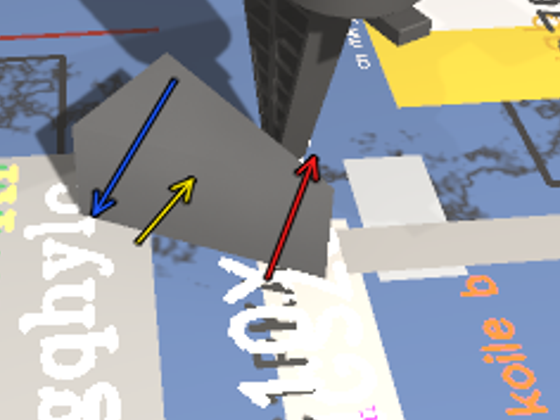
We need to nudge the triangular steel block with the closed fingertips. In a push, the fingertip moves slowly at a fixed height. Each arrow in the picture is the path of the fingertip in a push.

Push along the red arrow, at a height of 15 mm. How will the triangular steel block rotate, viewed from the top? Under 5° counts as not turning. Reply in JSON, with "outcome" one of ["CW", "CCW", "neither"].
{"outcome": "CCW"}
